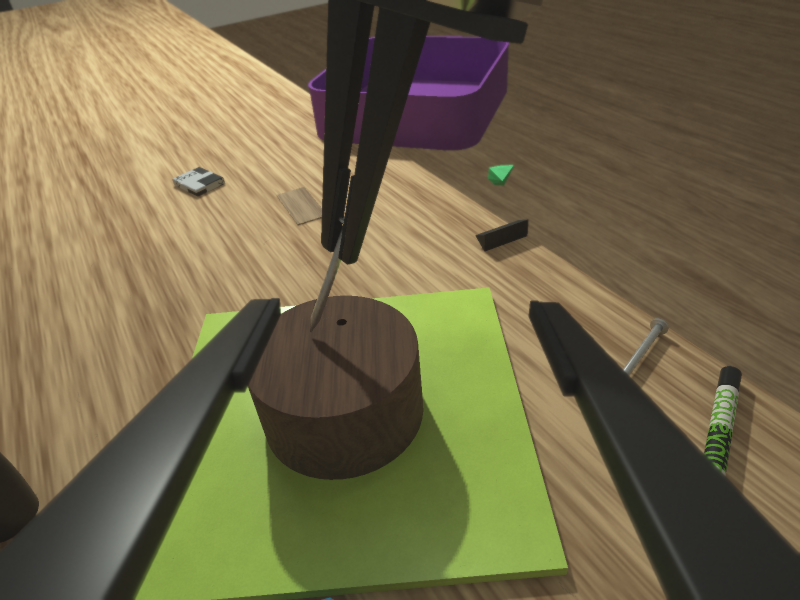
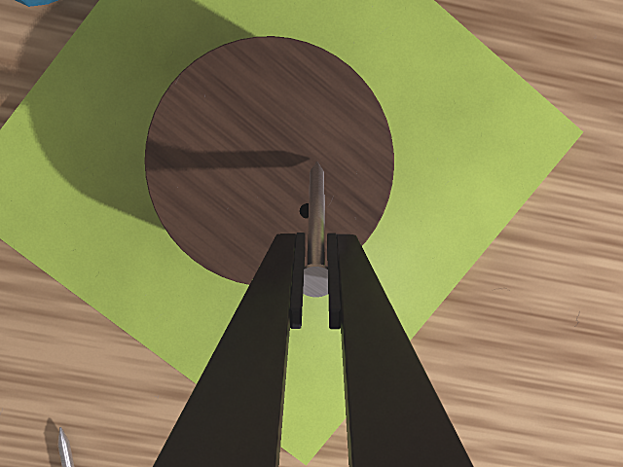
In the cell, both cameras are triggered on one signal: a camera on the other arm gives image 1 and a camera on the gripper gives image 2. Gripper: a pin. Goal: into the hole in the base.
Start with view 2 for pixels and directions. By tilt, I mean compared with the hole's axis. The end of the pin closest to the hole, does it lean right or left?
It leans right.
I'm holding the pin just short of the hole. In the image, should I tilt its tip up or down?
Down
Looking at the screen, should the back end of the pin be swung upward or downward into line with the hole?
upward
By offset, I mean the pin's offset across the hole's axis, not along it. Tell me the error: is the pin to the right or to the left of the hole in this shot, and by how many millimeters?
To the right, 3.0 millimeters
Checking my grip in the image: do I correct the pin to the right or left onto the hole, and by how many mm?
Left, 3.0 mm
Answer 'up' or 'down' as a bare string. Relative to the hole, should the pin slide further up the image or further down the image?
down
